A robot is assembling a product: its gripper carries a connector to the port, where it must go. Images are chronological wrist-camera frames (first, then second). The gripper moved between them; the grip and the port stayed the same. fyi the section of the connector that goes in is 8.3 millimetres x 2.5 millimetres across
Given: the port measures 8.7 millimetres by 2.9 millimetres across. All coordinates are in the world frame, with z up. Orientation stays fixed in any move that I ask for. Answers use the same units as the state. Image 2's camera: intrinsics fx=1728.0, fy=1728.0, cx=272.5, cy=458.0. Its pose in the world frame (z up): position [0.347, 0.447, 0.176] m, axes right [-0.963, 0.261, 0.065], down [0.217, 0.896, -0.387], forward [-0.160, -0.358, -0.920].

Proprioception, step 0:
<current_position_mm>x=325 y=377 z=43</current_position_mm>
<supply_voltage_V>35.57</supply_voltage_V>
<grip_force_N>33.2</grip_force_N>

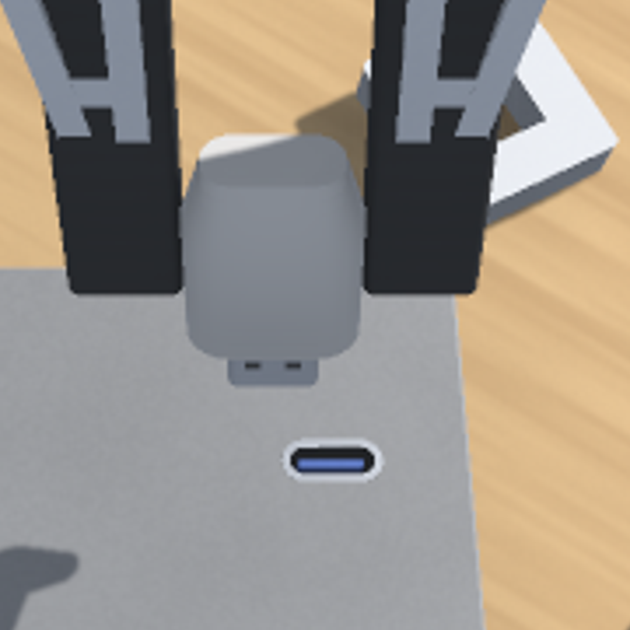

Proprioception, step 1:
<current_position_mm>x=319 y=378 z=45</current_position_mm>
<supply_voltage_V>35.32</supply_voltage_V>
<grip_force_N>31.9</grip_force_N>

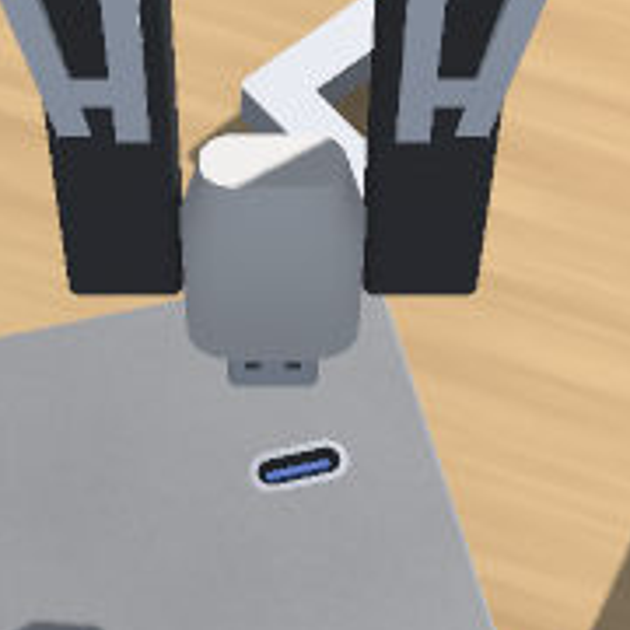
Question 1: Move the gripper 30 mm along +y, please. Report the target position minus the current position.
x=0 y=30 z=0
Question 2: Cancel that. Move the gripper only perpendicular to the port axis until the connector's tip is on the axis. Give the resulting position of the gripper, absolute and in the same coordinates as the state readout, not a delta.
x=316 y=380 z=45
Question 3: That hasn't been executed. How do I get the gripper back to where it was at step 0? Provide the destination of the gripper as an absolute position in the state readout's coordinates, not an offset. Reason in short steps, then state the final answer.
Now at x=319 y=378 z=45
Move by x=6 y=-1 z=-2
x: 319 + 6 = 325
y: 378 - 1 = 377
z: 45 - 2 = 43
Answer: x=325 y=377 z=43
